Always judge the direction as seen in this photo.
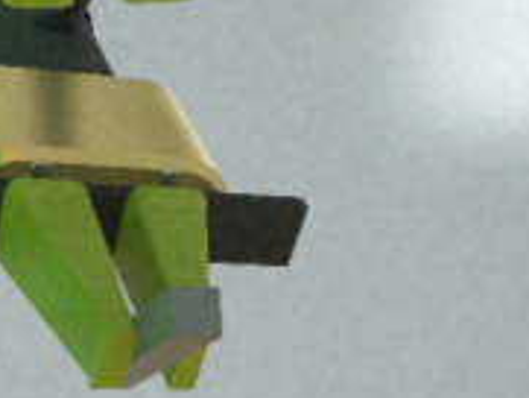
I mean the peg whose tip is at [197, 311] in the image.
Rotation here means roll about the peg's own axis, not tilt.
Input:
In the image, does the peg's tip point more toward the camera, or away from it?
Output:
toward
